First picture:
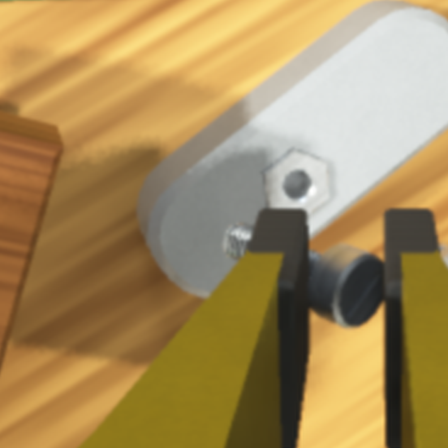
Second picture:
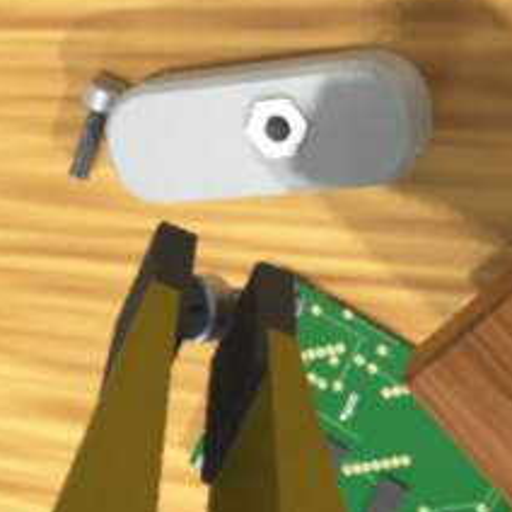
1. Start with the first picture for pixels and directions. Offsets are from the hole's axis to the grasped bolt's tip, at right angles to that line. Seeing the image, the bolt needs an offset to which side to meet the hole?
The right

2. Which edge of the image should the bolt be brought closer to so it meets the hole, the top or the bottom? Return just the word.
bottom

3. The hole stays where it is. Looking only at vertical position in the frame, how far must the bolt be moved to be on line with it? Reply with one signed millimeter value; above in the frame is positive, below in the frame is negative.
-7.9 mm

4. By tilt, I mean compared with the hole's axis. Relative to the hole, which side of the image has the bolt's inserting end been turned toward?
Left
